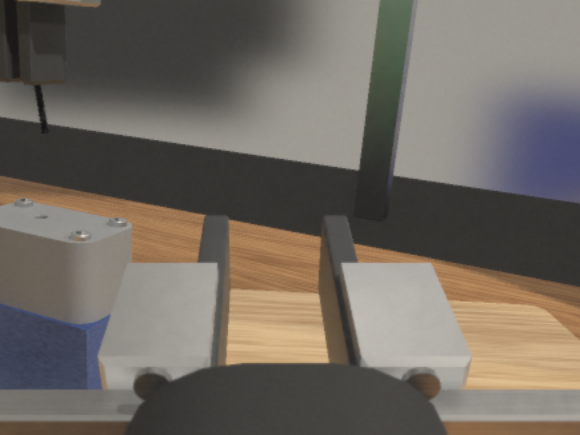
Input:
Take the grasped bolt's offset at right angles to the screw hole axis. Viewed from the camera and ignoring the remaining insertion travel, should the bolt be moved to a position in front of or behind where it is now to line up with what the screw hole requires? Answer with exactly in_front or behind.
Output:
in_front
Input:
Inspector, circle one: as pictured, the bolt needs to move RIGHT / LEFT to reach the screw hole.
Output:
Left
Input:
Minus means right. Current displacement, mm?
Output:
-2.6 mm
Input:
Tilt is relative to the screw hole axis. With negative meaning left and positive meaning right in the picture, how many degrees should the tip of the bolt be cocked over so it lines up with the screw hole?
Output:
-7°
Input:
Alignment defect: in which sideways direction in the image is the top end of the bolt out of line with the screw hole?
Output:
Left
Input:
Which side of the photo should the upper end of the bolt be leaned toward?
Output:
The right.
